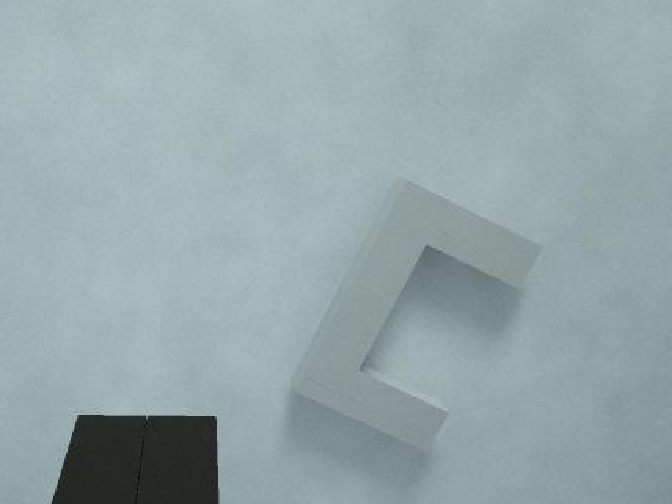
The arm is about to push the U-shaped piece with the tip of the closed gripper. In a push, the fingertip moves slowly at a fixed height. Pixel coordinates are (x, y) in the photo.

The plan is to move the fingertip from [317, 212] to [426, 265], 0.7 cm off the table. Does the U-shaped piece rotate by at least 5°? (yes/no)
yes
